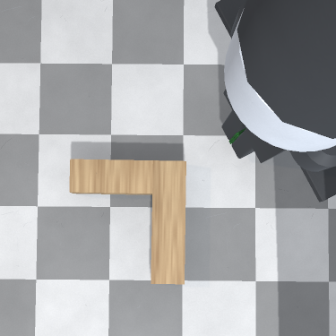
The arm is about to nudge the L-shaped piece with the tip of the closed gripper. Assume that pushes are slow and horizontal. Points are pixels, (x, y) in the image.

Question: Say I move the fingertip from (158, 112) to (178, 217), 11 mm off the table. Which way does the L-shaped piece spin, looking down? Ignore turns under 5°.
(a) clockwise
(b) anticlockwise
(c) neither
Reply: a

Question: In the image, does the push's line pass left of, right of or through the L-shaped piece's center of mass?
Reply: Right of it
